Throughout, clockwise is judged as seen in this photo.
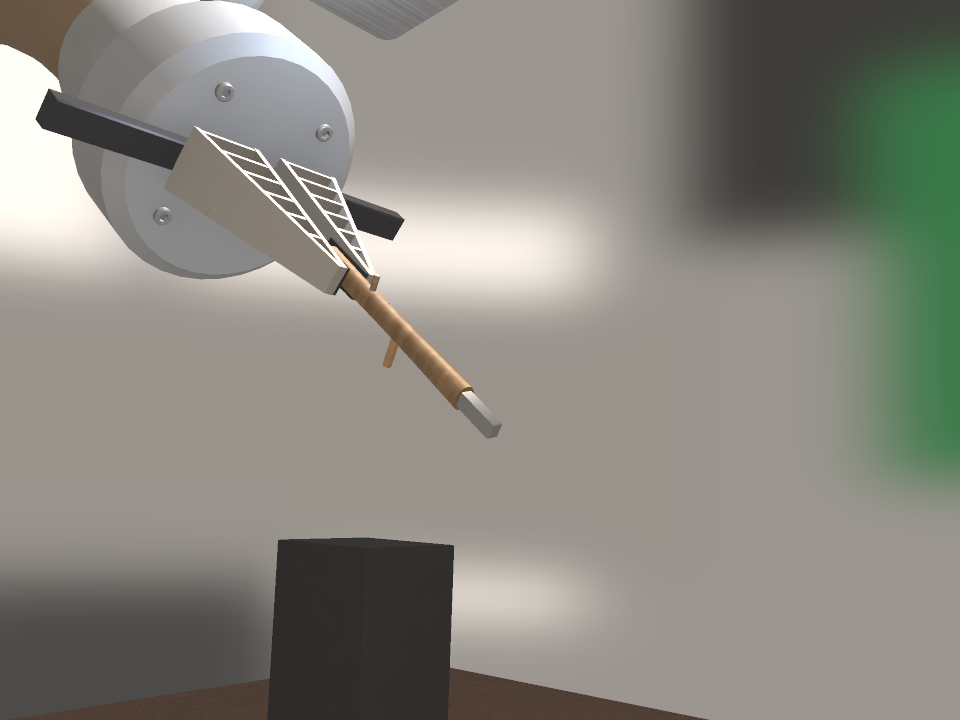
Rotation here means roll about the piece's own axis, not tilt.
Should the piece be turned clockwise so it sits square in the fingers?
yes
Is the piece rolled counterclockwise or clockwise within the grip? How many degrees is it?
counterclockwise, 17°
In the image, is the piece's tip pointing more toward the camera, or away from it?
toward
